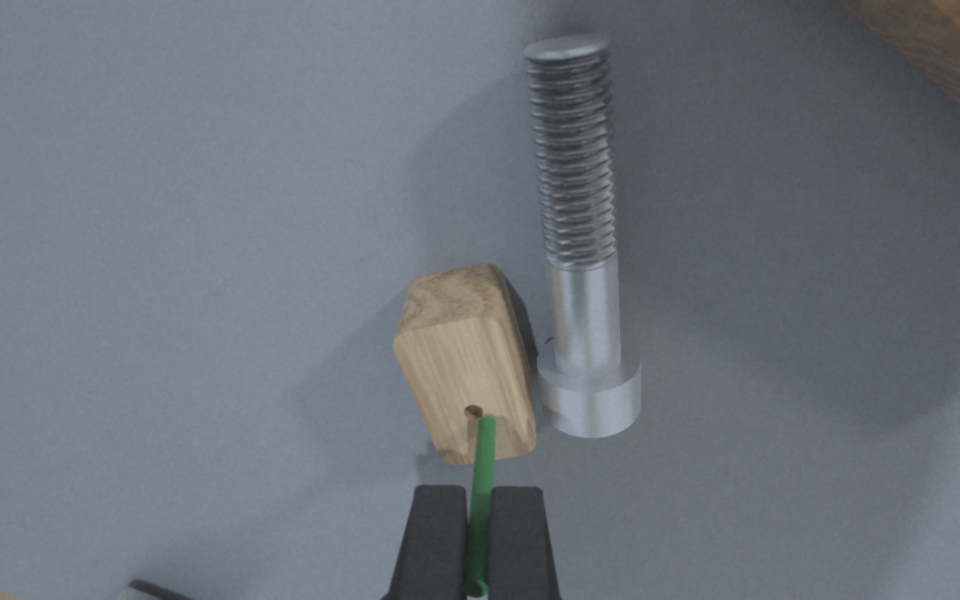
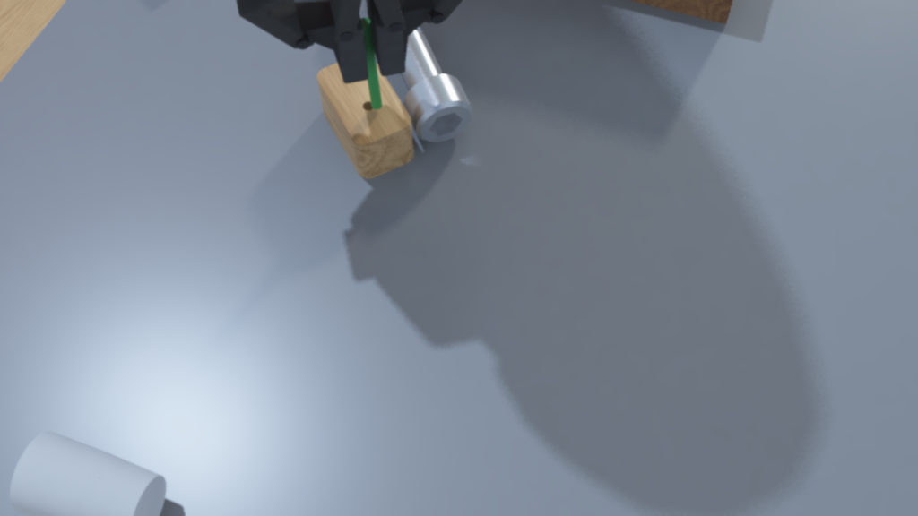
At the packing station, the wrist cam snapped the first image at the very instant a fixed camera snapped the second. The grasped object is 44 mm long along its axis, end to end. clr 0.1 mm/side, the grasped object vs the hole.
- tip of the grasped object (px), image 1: (487, 423)
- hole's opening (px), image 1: (473, 412)
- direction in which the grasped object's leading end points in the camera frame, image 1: [0.06, -0.45, 0.89]
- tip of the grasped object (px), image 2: (377, 105)
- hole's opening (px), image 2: (368, 106)
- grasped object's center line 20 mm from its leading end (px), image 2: (371, 69)
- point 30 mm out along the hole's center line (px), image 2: (361, 56)
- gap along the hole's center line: 2 mm
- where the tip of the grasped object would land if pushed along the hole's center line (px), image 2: (377, 108)
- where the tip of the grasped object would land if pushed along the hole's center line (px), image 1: (487, 418)

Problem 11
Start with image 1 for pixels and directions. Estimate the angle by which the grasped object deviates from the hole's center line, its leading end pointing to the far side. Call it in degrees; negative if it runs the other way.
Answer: +6

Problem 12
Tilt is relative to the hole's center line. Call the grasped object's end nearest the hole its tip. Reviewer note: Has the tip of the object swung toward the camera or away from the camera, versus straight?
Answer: The tip has swung 6° away from the camera.

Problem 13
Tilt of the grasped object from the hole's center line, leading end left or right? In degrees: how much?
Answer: right, 1°

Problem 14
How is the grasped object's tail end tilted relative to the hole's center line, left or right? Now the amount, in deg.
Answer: left, 1°

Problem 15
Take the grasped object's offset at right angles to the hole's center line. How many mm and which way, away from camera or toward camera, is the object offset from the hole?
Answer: 2 mm away from the camera.

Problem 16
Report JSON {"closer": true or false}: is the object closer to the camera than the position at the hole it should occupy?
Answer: {"closer": false}

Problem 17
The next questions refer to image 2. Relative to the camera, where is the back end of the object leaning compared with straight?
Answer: Away from the camera

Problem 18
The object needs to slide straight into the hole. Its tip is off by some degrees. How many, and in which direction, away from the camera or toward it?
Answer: 6 degrees, toward the camera.
